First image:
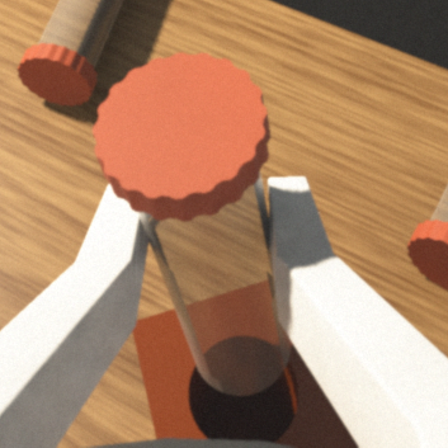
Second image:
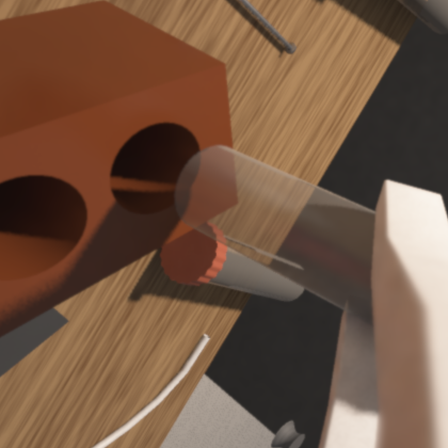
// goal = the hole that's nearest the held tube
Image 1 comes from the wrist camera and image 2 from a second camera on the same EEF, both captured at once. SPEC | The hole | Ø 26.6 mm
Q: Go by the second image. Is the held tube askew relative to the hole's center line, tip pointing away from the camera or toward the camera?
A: Away

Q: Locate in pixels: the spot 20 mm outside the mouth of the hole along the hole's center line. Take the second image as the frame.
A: x=209, y=204

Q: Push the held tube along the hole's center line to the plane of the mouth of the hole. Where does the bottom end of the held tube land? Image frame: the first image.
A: x=243, y=365

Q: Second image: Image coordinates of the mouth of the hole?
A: x=158, y=169

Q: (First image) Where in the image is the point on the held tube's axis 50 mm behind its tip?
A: x=213, y=241

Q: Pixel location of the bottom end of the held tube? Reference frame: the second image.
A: x=209, y=186

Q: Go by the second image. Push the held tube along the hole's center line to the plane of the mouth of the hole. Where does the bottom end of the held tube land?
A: x=178, y=166

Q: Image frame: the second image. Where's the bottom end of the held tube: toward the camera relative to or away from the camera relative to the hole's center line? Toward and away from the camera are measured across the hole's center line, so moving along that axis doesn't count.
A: Away

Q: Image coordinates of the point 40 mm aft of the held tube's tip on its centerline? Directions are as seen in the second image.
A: x=328, y=244

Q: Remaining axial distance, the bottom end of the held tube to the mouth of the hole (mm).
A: 12.4 mm

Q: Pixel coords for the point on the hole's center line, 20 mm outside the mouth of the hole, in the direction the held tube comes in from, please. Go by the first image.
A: x=242, y=360

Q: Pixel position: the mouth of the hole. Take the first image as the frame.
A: x=243, y=391

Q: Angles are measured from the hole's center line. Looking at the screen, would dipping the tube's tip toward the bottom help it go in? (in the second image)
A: No

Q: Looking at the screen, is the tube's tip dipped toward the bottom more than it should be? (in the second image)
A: Yes

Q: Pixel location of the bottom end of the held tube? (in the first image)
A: x=242, y=345
